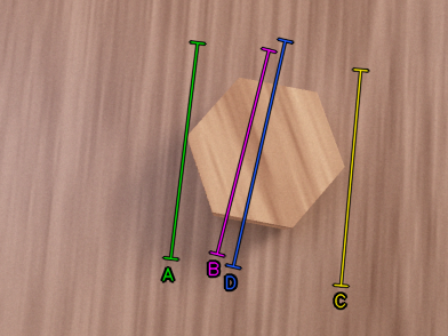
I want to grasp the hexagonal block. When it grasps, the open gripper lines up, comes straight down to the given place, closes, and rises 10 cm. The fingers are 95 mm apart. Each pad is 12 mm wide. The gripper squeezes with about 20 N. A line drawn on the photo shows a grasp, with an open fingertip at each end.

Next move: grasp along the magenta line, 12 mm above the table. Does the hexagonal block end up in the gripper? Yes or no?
Yes
